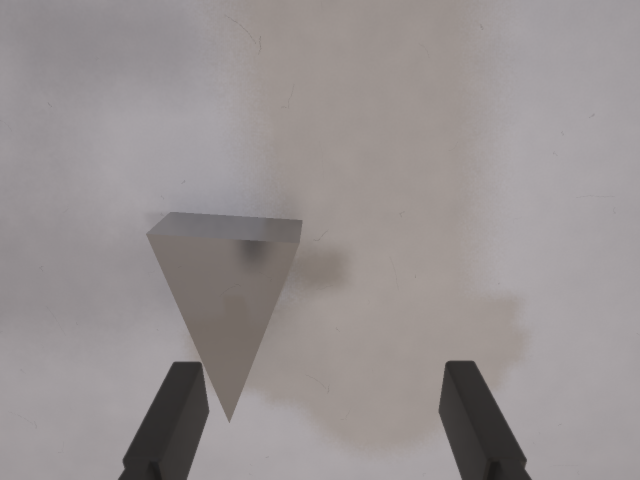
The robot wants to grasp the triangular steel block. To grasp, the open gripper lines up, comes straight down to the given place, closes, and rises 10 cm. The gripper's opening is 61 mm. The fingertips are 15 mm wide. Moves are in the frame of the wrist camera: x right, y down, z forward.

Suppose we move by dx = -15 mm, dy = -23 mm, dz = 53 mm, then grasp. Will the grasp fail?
Yes
